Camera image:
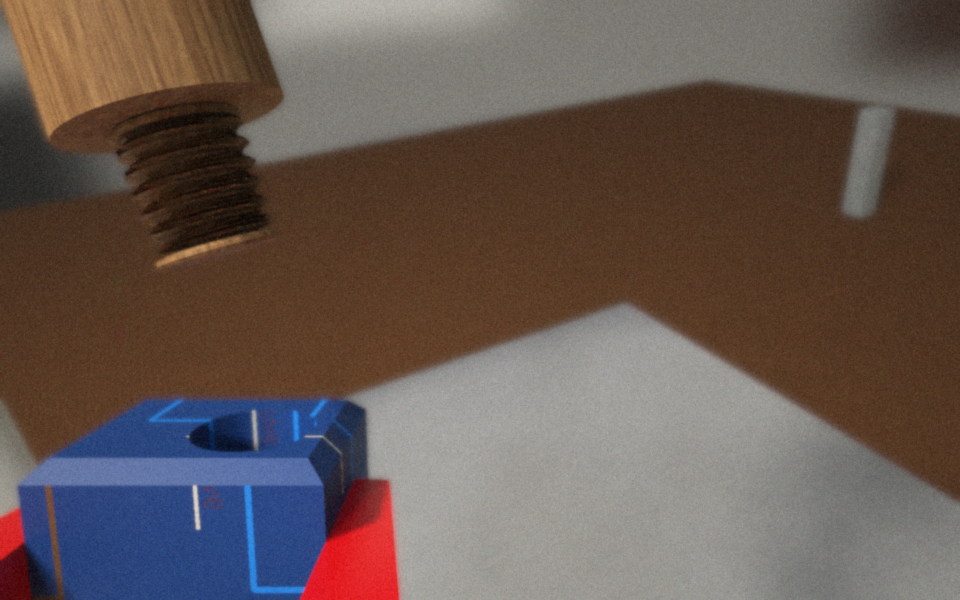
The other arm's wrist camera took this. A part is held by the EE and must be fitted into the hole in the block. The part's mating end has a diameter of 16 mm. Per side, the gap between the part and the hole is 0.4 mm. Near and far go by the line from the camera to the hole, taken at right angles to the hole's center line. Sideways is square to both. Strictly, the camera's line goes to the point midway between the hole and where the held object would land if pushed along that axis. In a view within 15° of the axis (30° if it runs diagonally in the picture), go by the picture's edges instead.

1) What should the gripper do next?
Swing the part's tail end 15 degrees to the right and 7 degrees toward the viewer, pivoting on its tip. Move the part 2.7 mm to the right and 2.9 mm away from the viewer. Then slide it straight in.
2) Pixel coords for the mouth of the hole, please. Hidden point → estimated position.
(254, 428)
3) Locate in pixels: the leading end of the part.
(221, 254)
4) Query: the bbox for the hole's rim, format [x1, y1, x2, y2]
[188, 409, 315, 451]
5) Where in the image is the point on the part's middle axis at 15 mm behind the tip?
(181, 139)
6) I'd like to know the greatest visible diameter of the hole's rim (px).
128
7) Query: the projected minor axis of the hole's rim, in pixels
40
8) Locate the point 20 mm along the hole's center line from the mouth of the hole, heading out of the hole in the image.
(245, 287)
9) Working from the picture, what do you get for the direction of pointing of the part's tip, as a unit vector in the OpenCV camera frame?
[0.28, 0.95, 0.13]
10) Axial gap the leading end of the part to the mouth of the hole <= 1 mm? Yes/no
no
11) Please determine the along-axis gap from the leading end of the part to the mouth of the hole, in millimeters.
24.9
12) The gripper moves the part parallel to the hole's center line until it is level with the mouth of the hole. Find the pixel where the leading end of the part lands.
(234, 438)
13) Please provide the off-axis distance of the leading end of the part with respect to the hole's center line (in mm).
4.0
